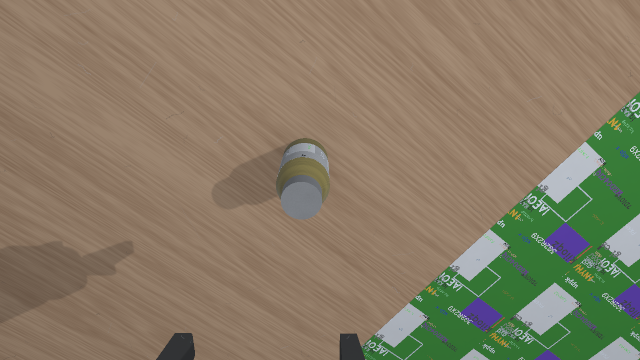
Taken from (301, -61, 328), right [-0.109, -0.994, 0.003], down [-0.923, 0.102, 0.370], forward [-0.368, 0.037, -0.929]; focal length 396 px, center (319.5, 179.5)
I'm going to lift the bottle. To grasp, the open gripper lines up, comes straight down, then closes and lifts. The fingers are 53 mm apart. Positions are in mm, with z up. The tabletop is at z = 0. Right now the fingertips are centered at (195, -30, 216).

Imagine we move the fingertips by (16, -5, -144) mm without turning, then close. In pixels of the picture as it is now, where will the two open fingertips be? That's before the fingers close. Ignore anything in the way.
(257, 166) and (334, 166)

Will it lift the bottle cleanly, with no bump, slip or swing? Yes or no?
No

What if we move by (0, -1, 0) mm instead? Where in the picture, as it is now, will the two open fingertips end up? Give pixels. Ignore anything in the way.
(195, 343) and (341, 343)

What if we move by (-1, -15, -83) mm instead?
(264, 231) and (359, 231)

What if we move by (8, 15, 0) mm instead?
(148, 329) and (297, 330)

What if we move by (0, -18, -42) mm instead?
(259, 271) and (374, 271)
